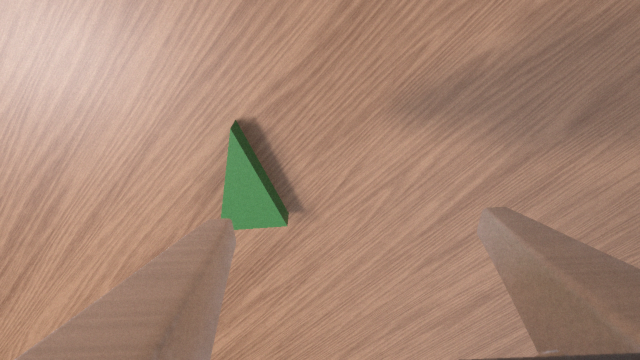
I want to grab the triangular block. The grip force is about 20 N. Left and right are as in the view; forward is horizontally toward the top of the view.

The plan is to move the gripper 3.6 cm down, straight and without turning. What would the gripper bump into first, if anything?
Nothing

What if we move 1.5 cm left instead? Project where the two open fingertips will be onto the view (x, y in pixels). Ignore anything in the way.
[183, 231] and [429, 221]

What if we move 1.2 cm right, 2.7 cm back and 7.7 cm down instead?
[292, 178] and [428, 172]

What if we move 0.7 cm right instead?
[255, 230] and [500, 220]

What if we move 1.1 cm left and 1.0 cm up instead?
[188, 253] and [456, 242]

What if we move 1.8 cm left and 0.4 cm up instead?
[170, 239] and [424, 229]

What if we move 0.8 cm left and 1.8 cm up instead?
[189, 277] and [481, 265]
